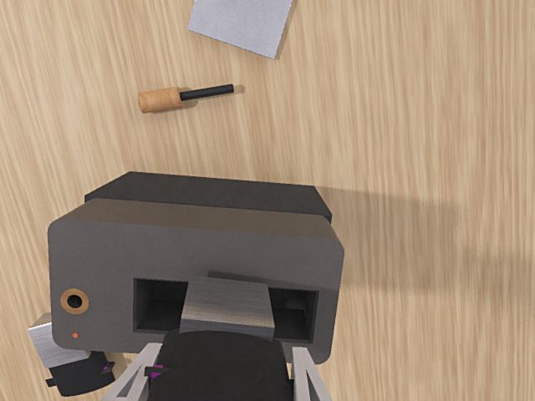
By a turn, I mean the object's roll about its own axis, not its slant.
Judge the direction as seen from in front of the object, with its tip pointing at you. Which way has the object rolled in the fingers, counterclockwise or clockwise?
Counterclockwise
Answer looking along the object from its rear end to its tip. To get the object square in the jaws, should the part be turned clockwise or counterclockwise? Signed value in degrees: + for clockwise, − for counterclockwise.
-7.8
